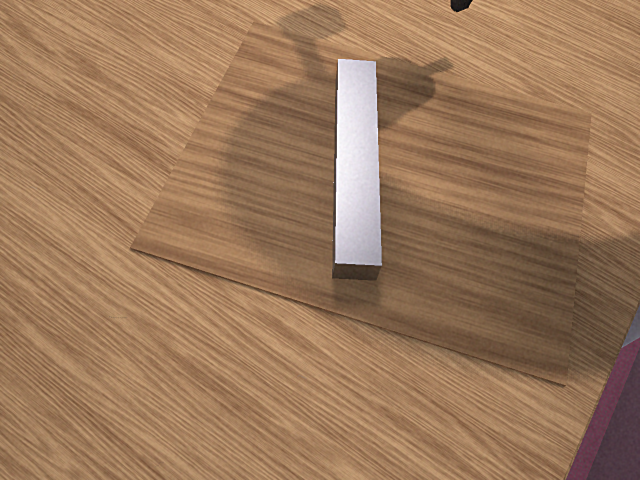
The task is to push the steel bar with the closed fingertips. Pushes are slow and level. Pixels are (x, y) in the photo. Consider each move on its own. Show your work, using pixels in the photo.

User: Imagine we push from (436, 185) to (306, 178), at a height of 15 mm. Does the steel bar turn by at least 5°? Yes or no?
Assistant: Center of mass: (355, 160)
Looking along the push, its line passes 20 mm left of the center of mass.
Pushing on the left turns it clockwise.
Answer: Yes

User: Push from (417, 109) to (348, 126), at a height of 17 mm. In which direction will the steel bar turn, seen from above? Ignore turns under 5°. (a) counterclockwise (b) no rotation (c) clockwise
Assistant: Center of mass: (355, 160)
Looking along the push, its line passes 28 mm right of the center of mass.
Pushing on the right turns it counterclockwise.
Answer: a

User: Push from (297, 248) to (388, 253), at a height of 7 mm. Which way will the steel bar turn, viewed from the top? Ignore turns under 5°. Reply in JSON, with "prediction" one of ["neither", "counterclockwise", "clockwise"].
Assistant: Center of mass: (355, 160)
Looking along the push, its line passes 72 mm right of the center of mass.
Pushing on the right turns it counterclockwise.
Answer: {"prediction": "counterclockwise"}

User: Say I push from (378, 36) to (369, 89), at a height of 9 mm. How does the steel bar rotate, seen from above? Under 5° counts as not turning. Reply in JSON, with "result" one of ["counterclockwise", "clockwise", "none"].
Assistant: Center of mass: (355, 160)
Looking along the push, its line passes 1 mm left of the center of mass.
That leaves almost no lever to turn it.
Answer: {"result": "none"}

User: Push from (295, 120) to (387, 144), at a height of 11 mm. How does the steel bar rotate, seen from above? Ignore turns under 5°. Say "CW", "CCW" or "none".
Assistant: Center of mass: (355, 160)
Looking along the push, its line passes 23 mm left of the center of mass.
Pushing on the left turns it clockwise.
Answer: CW
